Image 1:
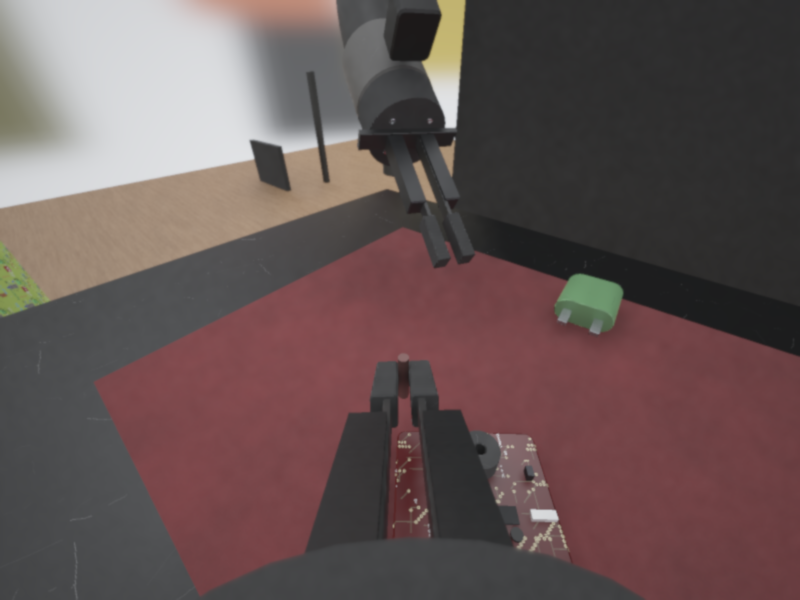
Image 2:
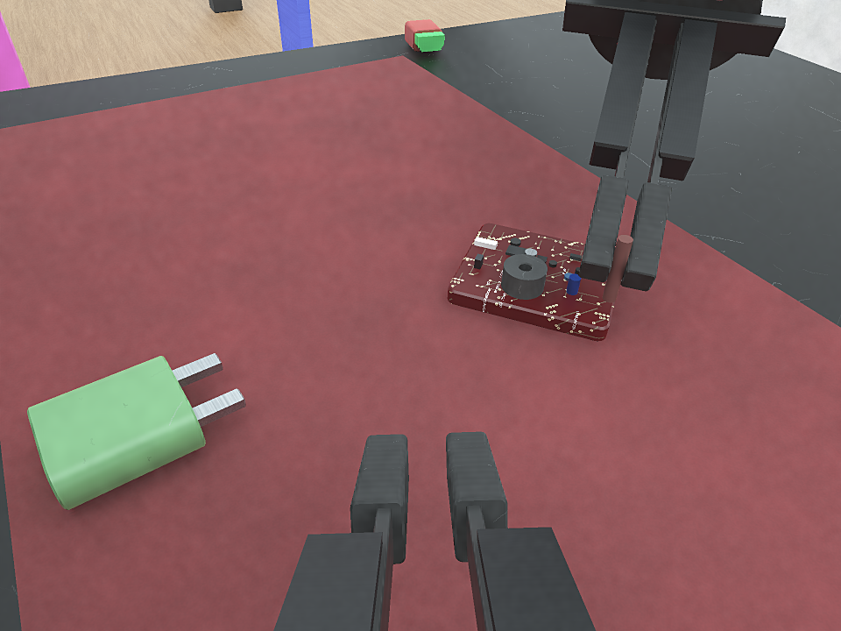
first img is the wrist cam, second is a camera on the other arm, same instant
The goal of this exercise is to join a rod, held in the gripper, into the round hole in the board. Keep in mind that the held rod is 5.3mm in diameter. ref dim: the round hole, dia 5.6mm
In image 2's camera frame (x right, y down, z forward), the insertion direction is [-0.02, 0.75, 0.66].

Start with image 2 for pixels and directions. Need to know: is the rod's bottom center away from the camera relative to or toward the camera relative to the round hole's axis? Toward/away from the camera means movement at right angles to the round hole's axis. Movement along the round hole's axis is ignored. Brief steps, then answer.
Image 2: bottom at [609, 298], round hole at [525, 266]
Image 1: bottom at [403, 394], round hole at [480, 448]
Let g be the gap along the axis, d the offset away from image 2's camera, and s the offset to the right in image 2
s ≈ 35.9 mm
In image 2 it looks -7.3 mm out along the axis: 0.81 g + 0.59 d - 0.05 s = -7.3
In image 1 it looks 11.6 mm out along the axis: 0.51 g - 0.78 d - 0.36 s = 11.6
Solving: g = 10.9 mm, d = -24.3 mm
Final answer: toward

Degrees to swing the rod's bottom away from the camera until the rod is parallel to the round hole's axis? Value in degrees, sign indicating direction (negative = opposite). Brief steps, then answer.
If it were straight, the rod would be seen about 53° from end-on
It's seen about 53° from end-on
Its top leans 53 - 53 = 0°
Final answer: 0

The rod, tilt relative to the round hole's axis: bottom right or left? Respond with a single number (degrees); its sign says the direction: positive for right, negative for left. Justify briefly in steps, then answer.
Bottom at [609, 298]
20 mm back along its center line: [620, 256]
If it were straight, that would be at [621, 256]
The difference has a component of 0.5 px left
At about 2.82 px/mm, that's 0.5 / 2.82 = 0.2 mm
Its top leans asin(0.2 / 20) = 1° that way, so its bottom points right
Final answer: 1
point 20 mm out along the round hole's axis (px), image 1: [486, 424]
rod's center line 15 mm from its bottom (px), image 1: [403, 375]
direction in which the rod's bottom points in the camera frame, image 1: [0.01, 0.81, 0.59]
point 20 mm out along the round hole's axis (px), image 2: [531, 228]
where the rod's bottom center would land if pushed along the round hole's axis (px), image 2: [603, 319]
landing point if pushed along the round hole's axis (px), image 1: [403, 407]
